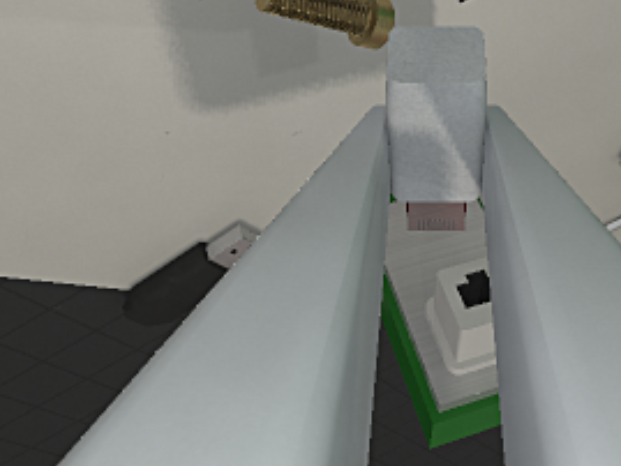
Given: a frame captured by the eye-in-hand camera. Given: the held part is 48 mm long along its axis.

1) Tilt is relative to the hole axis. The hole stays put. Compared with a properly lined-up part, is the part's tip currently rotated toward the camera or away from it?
The tip is rotated 2° away from the camera.
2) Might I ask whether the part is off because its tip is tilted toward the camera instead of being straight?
No
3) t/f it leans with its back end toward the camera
true
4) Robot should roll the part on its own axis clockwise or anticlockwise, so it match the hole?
anticlockwise
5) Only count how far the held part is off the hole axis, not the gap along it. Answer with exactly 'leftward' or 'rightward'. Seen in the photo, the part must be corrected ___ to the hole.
rightward
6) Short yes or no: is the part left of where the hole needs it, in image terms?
Yes
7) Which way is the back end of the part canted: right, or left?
It's canted left.
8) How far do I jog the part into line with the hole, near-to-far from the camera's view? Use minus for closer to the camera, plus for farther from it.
+10.0 mm
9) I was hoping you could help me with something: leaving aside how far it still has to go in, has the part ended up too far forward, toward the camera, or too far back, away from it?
forward
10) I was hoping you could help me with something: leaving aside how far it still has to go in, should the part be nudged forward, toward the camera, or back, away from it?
back
